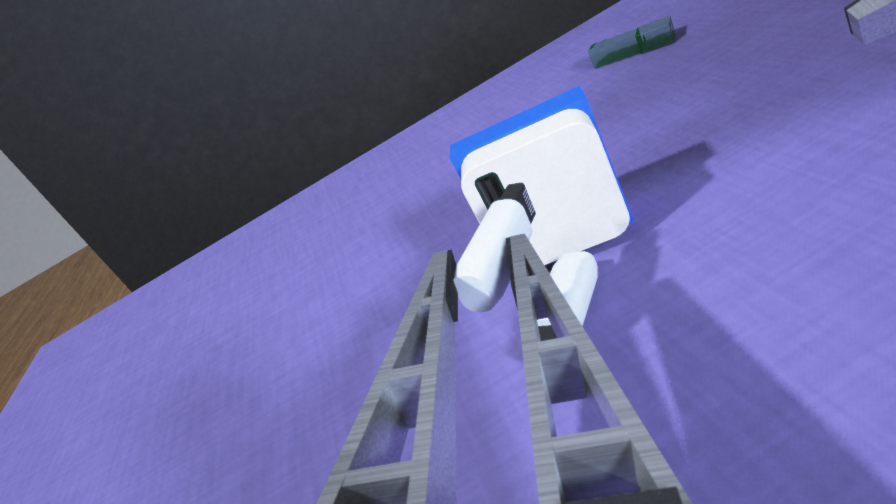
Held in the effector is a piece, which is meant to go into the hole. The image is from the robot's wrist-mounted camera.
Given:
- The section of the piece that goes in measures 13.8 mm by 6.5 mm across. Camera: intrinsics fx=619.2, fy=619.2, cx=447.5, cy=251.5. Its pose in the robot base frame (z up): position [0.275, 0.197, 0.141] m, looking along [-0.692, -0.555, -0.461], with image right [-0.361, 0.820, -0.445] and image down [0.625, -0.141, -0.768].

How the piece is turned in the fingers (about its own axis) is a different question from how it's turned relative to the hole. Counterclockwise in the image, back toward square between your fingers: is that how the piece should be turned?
No
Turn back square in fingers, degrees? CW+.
+9.0°
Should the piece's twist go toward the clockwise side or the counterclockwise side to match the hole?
counterclockwise
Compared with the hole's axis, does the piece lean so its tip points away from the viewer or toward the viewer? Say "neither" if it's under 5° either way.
Toward
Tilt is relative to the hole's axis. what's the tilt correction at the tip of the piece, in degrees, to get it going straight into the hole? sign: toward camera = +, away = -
-7.1°
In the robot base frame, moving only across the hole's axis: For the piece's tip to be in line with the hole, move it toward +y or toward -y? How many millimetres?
-y, 10.3 mm
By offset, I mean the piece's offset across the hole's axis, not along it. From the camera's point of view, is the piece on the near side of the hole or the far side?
The near side.
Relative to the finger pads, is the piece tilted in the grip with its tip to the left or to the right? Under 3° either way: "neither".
Right
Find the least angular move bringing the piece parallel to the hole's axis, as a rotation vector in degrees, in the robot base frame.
[0, 0, 23]
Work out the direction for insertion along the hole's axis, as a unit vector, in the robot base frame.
[-0.92, -0.38, 0.00]
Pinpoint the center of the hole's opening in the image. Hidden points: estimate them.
[492, 193]
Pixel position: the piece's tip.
[521, 199]
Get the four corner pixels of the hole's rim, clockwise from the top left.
[476, 181], [493, 173], [509, 205], [492, 212]
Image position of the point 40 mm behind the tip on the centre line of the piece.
[482, 275]
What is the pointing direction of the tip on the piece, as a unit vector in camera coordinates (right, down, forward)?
[0.38, -0.63, 0.68]
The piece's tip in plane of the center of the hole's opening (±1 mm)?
No
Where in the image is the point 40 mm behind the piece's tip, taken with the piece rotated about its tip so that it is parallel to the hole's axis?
[532, 262]
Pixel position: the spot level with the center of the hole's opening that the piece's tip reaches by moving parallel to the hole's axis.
[517, 176]
